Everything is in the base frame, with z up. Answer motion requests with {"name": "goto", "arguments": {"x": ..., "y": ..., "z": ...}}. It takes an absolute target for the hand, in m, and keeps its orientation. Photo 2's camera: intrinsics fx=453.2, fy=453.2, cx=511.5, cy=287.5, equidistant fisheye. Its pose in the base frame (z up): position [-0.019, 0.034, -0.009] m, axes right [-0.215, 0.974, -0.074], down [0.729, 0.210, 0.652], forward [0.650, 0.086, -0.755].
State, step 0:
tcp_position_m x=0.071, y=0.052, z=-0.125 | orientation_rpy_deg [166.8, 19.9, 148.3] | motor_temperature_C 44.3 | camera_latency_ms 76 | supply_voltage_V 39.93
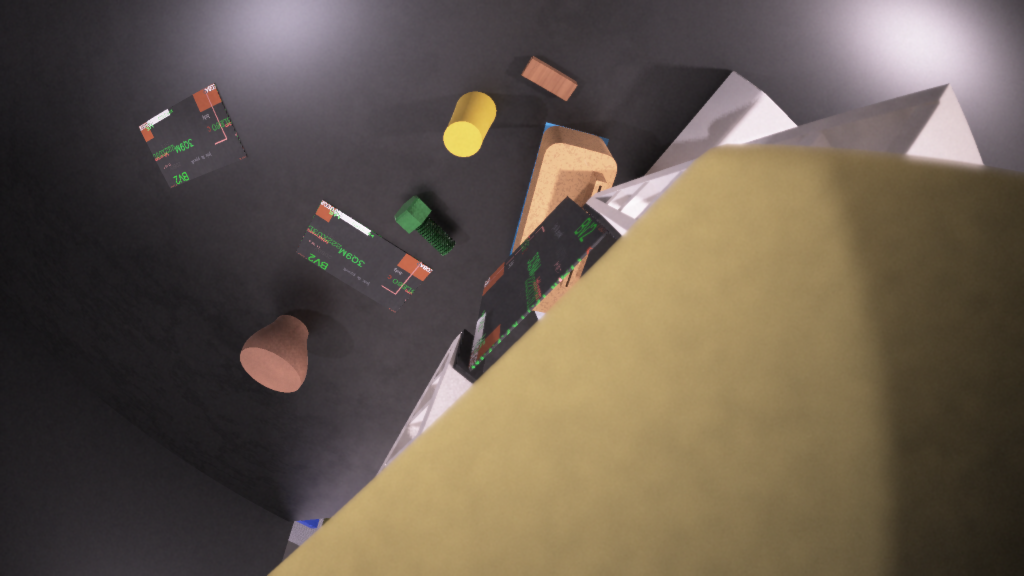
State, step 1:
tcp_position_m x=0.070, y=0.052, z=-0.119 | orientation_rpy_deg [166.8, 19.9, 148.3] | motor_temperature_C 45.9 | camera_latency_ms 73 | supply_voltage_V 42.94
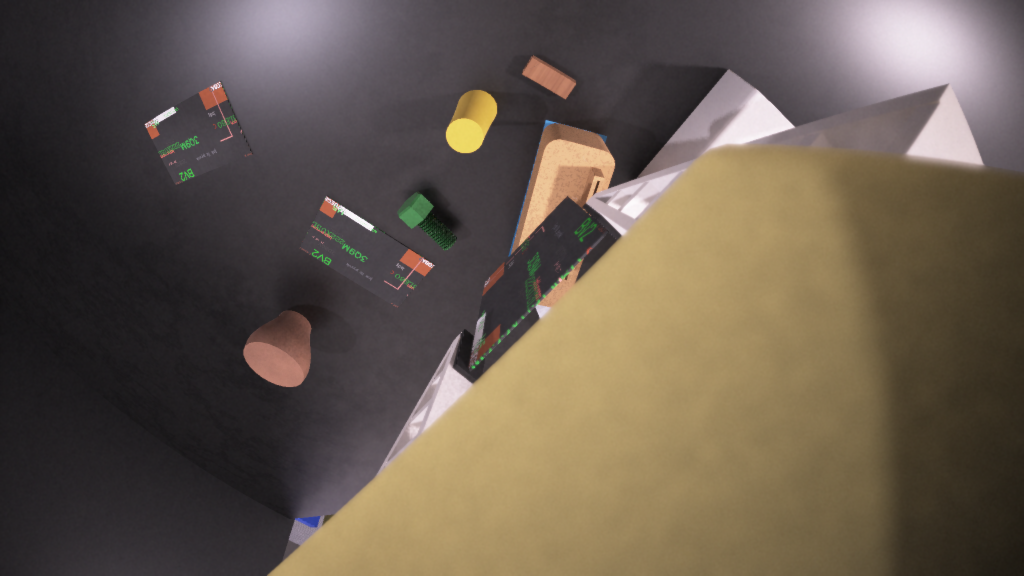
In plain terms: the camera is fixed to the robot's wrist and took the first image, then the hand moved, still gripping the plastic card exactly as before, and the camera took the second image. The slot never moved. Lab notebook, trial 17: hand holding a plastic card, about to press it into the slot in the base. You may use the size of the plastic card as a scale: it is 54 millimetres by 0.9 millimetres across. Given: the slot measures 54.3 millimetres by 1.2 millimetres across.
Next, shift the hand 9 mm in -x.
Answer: {"name": "goto", "arguments": {"x": 0.061, "y": 0.052, "z": -0.119}}
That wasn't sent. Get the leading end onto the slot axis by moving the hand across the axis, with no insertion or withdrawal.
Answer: {"name": "goto", "arguments": {"x": 0.066, "y": 0.078, "z": -0.120}}
